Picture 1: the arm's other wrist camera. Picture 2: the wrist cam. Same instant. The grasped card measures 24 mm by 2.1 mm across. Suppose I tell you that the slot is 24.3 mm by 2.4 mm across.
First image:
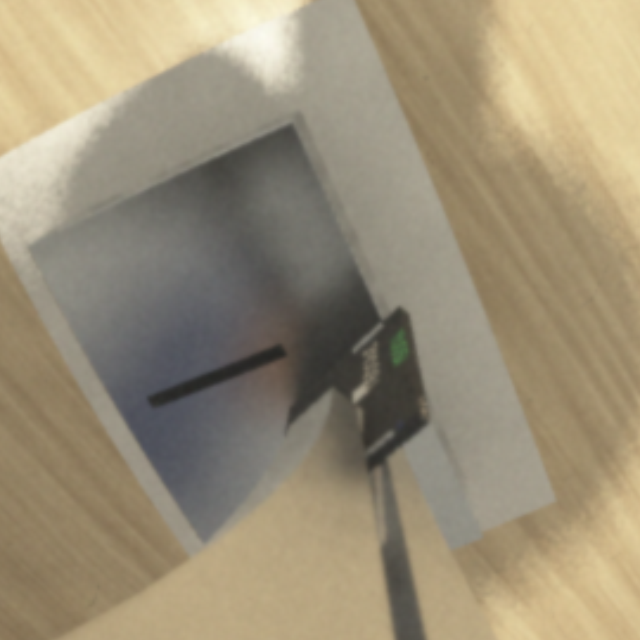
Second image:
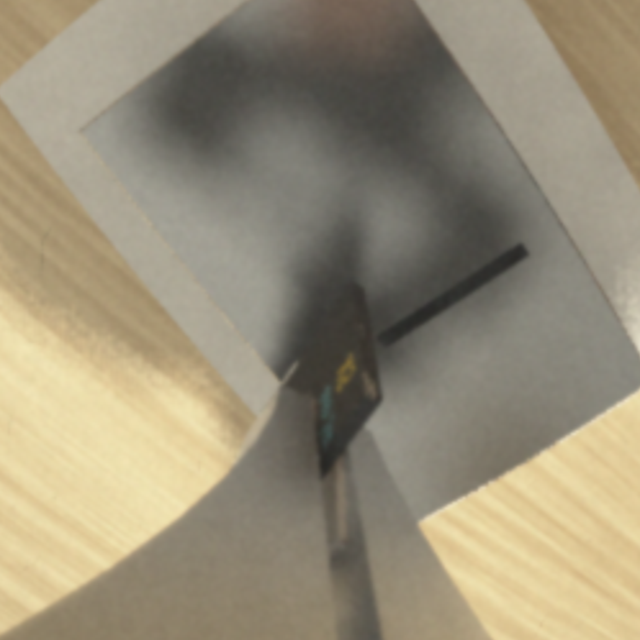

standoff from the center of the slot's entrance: 0.2 cm
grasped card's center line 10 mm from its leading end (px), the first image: (347, 392)
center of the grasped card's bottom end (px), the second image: (311, 351)

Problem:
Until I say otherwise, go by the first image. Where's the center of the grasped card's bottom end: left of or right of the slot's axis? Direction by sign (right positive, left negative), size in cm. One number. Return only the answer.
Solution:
2.0

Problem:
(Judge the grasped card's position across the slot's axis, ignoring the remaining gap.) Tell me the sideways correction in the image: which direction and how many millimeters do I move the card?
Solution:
Left, 20 mm
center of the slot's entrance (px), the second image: (452, 296)
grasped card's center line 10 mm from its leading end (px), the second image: (310, 384)
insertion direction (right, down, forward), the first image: [-0.04, -0.24, 0.97]
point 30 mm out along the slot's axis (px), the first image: (179, 484)
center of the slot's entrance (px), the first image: (214, 377)

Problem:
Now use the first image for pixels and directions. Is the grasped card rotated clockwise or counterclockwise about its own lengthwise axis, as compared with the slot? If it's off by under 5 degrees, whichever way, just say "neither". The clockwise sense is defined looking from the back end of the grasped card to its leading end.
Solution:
counterclockwise
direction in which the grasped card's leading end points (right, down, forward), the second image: [0.00, -0.25, 0.97]
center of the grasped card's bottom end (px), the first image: (347, 362)
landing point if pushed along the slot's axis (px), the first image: (347, 357)
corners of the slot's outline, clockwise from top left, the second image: (375, 336), (521, 241), (530, 254), (385, 348)
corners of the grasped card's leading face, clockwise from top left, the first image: (289, 406), (399, 304), (409, 313), (299, 414)

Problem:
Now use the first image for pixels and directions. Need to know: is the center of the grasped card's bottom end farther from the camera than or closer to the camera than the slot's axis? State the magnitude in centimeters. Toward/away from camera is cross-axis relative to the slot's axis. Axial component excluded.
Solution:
closer, 0.7 cm

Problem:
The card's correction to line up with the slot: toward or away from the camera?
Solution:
Away
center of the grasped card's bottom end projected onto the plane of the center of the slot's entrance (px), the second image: (311, 346)
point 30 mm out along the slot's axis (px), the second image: (490, 406)

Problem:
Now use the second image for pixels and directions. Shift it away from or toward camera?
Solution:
Toward
